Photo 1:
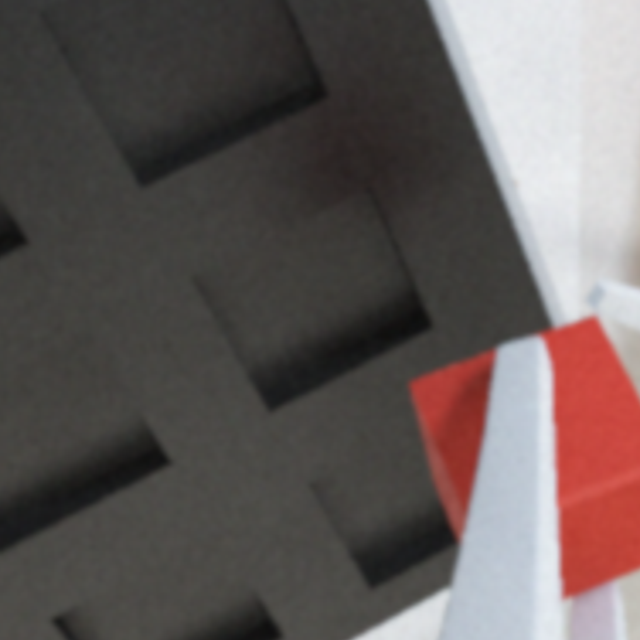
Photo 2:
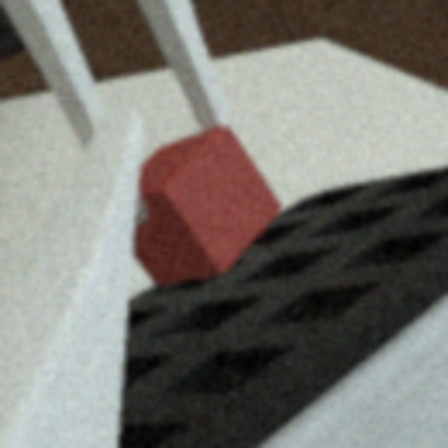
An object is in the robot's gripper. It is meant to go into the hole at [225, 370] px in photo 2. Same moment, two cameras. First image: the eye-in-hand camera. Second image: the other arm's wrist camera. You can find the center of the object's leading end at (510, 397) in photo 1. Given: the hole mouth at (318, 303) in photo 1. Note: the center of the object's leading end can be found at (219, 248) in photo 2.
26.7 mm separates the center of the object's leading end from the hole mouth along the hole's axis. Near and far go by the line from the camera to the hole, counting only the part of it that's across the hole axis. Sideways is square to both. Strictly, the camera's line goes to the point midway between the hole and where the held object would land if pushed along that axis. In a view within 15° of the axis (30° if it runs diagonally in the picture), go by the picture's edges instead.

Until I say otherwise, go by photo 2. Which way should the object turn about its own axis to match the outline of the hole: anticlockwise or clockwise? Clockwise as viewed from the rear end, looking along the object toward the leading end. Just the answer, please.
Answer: anticlockwise
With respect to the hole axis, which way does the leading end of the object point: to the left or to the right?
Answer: right
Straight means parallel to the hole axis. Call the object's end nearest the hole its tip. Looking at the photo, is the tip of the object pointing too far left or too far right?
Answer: It's pointing too far right.
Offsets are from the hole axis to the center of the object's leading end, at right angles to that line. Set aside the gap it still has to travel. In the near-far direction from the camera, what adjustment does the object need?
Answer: Move it farther from the camera.
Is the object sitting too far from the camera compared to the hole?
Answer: No
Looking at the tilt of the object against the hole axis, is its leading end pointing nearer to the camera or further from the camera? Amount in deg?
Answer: 8° further
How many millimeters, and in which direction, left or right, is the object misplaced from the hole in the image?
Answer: 7.0 mm, right
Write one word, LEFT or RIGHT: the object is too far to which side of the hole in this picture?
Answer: RIGHT
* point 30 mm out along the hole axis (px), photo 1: (401, 452)
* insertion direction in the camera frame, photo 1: [-0.41, -0.52, 0.75]
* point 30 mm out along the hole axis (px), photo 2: (177, 234)
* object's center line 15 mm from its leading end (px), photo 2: (176, 186)
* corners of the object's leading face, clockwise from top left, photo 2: (216, 226), (279, 211), (223, 273), (161, 285)
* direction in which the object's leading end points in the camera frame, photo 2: [0.54, 0.76, 0.36]
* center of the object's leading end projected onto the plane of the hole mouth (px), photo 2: (263, 374)
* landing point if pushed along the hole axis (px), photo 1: (427, 274)
